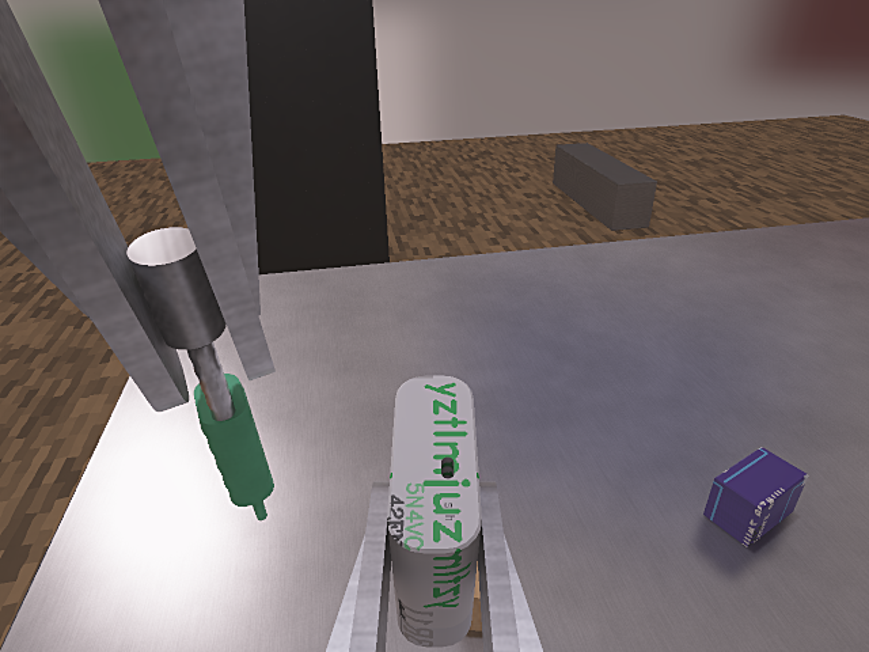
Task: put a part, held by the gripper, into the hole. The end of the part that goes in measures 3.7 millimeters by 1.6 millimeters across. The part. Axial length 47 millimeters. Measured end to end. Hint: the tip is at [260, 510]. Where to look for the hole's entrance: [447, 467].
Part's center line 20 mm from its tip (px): [229, 425]

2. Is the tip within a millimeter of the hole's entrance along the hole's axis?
Yes
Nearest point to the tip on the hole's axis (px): [447, 467]
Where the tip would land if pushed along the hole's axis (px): [260, 511]

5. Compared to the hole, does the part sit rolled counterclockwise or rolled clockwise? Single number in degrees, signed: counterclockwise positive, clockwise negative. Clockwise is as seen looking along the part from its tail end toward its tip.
26

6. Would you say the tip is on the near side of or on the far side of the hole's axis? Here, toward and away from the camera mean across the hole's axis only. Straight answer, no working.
Near side

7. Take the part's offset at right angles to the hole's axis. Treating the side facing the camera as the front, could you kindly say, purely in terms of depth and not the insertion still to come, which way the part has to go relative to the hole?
Toward the back

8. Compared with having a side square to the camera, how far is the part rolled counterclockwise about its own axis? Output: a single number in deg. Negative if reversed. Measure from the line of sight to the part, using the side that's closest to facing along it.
-3

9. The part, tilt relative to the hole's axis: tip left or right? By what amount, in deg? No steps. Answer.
0°

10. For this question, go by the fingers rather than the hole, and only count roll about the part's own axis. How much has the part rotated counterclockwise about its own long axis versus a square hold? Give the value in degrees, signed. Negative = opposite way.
0
